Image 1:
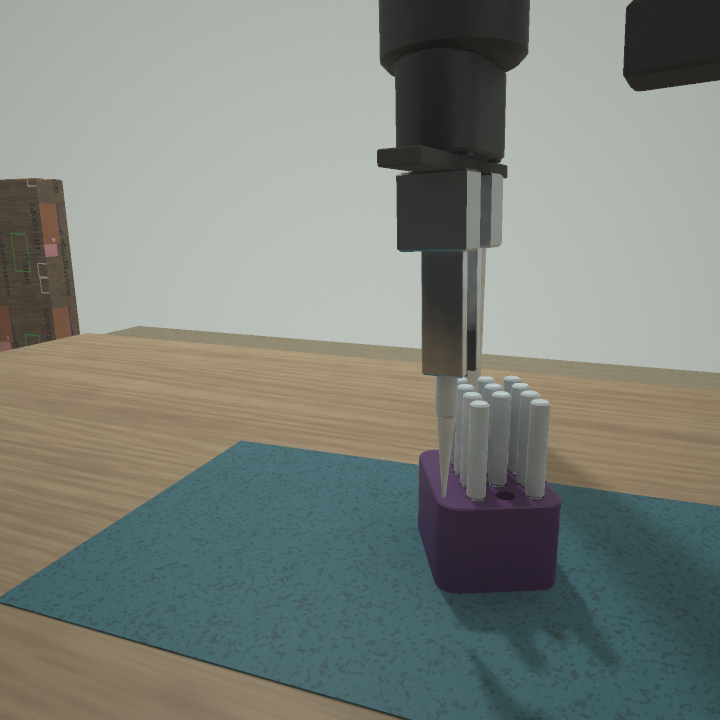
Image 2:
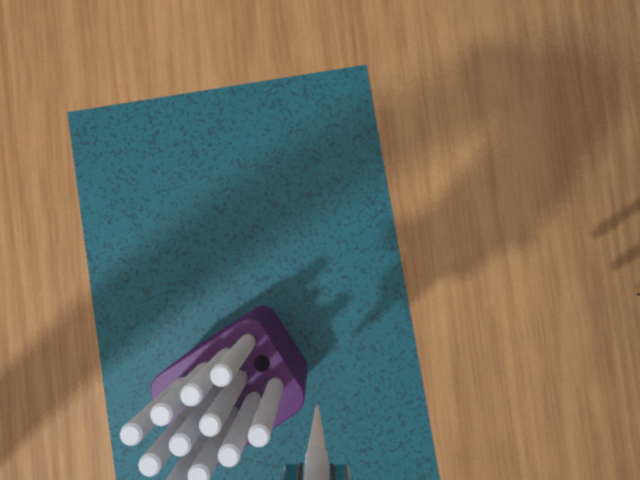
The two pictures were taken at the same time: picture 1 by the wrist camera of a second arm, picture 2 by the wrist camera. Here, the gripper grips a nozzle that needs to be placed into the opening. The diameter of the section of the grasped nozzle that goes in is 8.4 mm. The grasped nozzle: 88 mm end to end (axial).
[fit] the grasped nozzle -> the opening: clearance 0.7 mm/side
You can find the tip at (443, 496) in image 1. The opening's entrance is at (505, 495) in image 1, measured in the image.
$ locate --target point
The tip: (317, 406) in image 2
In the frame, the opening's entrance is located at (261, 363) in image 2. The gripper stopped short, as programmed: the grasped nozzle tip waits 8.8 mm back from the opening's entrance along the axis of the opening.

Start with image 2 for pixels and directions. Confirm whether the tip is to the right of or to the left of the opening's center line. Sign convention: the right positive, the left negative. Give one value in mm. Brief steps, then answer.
Tip at (317, 406), opening at (261, 363)
Gap along the axis ≈ 8.8 mm
Pushed straight in, it lands at (317, 398)
Its miss has a component of 62.1 px to the right
Scale that way ≈ 1.73 px/mm
Offset = 62.1 / 1.73 = 35.9 mm
So: +35.9
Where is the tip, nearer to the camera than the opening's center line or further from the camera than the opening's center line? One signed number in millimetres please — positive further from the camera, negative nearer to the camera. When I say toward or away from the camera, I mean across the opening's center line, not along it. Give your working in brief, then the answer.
Image 2: tip at (317, 406), opening at (261, 363)
Image 1: tip at (443, 496), opening at (505, 495)
Let g be the gap along the axis, d the offset away from image 2's camera, and s the offset to the right in image 2
s ≈ 35.8 mm
In image 2 it looks 6.1 mm out along the axis: 0.38 g + 0.9 d - 0.23 s = 6.1
In image 1 it looks -3.2 mm out along the axis: 0.9 g + 0.2 d - 0.38 s = -3.2
Solving: g = 8.9 mm, d = 12.2 mm
So: +12.2
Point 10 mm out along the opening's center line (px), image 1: (506, 477)
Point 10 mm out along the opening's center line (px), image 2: (258, 370)
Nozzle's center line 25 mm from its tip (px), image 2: (316, 433)
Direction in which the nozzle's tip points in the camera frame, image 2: [0.00, 0.04, 1.00]
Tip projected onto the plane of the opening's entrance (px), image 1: (443, 513)
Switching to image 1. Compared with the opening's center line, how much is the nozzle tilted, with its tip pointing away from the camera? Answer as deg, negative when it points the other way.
0
